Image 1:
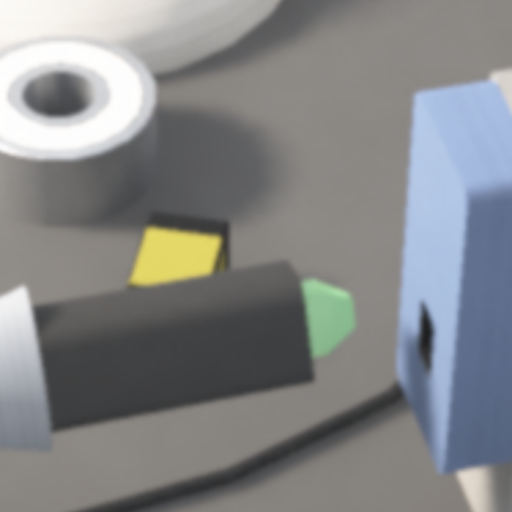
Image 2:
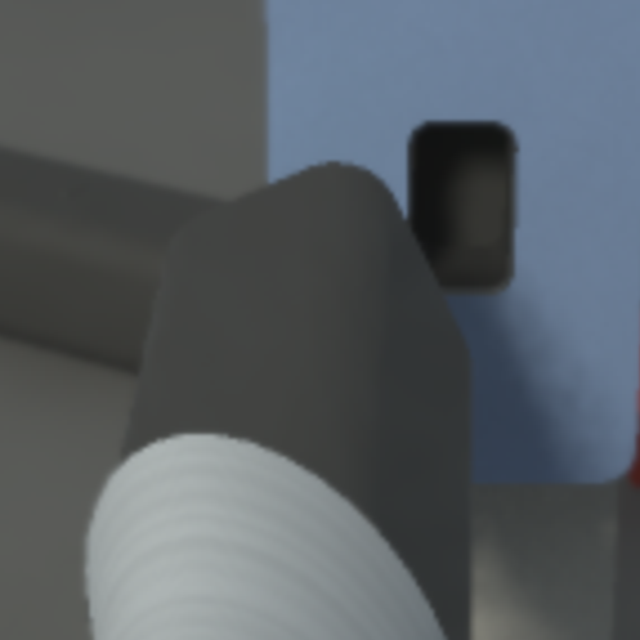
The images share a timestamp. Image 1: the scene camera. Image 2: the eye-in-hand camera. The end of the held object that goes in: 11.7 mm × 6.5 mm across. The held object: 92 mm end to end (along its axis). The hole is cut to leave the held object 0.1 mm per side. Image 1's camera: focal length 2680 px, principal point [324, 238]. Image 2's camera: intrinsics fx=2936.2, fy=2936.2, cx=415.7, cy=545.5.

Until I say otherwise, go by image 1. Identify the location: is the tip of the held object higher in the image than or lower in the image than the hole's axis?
higher

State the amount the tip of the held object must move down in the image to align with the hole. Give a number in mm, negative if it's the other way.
+7

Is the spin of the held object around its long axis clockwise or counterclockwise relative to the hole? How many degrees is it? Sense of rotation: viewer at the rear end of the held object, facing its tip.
counterclockwise, 25°

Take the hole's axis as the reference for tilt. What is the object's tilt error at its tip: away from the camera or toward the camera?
The tip is off by 3° toward the camera.

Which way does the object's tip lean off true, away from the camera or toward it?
Toward

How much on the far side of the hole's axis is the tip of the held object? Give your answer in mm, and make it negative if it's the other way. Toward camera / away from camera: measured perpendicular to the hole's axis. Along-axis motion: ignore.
+6

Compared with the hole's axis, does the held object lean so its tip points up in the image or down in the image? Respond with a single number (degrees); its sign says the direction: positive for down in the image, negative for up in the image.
0
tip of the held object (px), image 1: [351, 311]
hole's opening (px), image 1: [426, 338]
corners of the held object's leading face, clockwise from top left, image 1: [348, 293], [352, 298], [355, 328], [351, 323]
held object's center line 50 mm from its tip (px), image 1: [51, 367]
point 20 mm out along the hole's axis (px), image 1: [307, 360]
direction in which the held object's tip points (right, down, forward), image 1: [0.97, -0.18, 0.18]
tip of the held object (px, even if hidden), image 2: [325, 260]
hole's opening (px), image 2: [461, 209]
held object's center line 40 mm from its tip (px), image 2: [294, 553]
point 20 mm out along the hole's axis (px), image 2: [469, 319]
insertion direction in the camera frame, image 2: [-0.01, -0.45, 0.89]
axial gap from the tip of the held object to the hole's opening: 10 mm
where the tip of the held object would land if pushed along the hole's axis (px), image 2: [327, 209]
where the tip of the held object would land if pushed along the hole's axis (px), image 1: [409, 300]

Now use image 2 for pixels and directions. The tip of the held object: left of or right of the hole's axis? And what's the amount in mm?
left, 9 mm

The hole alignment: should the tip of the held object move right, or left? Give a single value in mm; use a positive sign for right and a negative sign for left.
+9

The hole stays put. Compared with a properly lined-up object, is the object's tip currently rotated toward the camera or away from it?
The tip is rotated 2° toward the camera.

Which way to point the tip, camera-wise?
Away from the camera.
